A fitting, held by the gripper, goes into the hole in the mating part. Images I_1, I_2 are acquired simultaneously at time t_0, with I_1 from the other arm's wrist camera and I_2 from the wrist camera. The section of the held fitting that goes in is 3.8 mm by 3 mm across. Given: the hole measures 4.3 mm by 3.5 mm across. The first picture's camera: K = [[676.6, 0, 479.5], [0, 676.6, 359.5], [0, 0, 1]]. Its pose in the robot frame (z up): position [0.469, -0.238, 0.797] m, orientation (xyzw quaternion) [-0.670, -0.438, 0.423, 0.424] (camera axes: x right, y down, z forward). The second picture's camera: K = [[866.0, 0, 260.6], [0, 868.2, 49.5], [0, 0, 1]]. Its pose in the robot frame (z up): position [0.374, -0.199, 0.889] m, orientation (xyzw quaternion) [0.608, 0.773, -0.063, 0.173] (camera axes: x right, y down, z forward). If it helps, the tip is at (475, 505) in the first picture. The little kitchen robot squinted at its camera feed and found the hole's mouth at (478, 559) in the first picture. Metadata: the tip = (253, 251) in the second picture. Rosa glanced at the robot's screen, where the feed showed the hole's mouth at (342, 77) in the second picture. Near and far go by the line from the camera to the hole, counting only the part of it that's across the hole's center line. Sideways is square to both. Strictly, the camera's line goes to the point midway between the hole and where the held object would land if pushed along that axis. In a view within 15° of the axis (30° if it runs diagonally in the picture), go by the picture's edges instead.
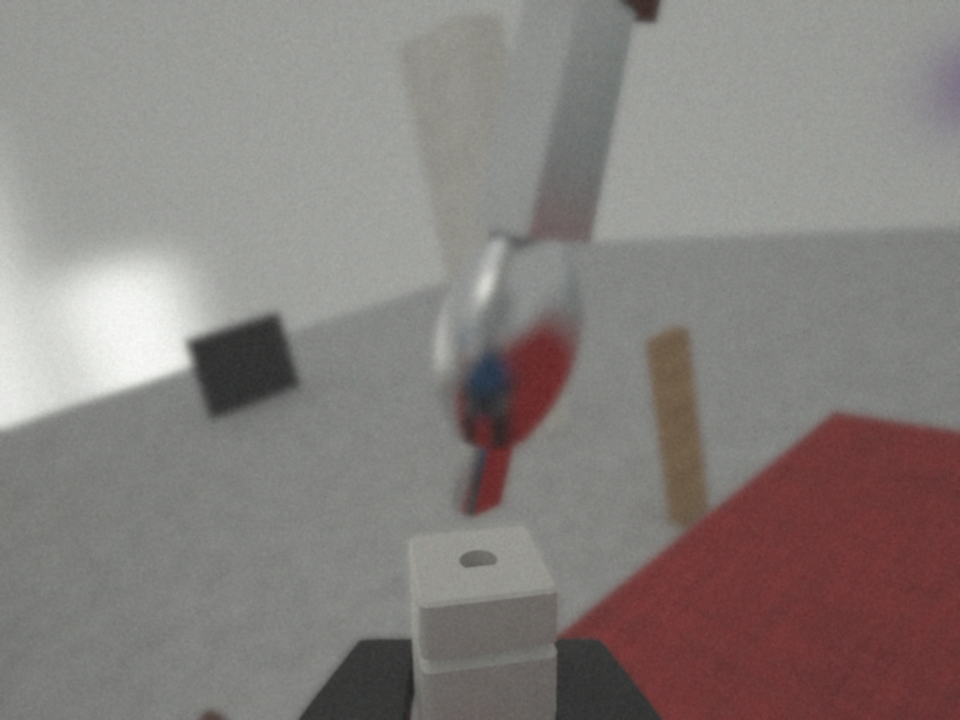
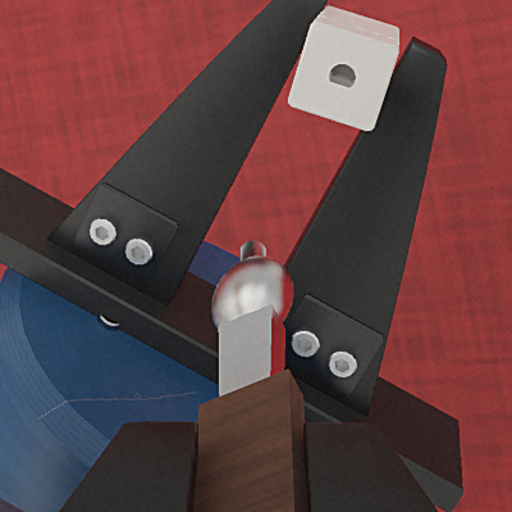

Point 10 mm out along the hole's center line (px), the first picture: (477, 477)
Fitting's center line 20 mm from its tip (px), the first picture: (537, 217)
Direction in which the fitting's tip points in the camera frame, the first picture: [-0.19, 0.94, 0.27]
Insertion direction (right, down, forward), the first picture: [0.01, 0.97, 0.24]
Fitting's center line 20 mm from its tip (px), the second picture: (252, 332)
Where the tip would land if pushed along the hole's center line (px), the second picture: (272, 207)
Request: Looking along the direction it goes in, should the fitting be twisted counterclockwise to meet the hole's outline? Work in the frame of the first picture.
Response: No.
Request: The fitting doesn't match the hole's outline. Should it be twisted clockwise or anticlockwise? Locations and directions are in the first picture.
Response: clockwise
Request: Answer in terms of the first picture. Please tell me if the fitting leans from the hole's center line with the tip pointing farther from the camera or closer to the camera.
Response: Farther
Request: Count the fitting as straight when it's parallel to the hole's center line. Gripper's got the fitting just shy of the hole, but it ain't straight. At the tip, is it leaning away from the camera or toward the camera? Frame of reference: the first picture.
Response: Away
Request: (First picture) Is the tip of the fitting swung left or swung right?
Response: It's swung left.
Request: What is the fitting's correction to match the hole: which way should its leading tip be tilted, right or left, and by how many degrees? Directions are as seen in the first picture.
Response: Right, 12 degrees
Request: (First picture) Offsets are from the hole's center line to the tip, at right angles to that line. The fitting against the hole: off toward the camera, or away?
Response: toward the camera
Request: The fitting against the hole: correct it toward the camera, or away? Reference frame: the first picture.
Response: away
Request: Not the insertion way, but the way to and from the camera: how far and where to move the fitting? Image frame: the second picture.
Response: 25 mm closer to the camera
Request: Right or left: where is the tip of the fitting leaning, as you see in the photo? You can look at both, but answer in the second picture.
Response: left
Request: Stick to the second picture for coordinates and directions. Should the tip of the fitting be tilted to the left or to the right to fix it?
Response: The tip should be tilted to the right.
